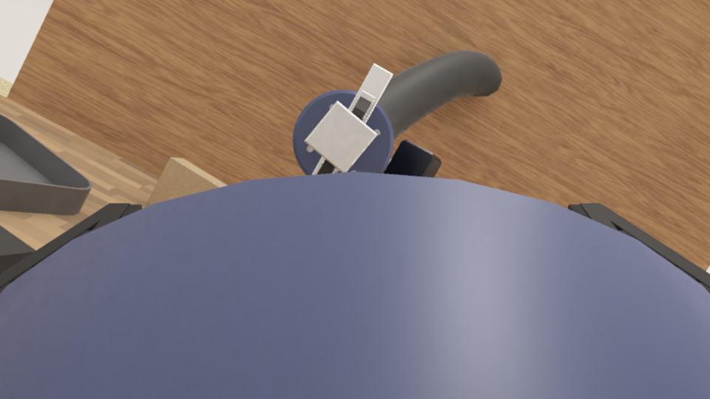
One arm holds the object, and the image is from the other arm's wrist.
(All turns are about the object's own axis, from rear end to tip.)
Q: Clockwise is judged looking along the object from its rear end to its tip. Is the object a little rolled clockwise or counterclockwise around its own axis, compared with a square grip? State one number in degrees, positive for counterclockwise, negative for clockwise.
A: 10.2
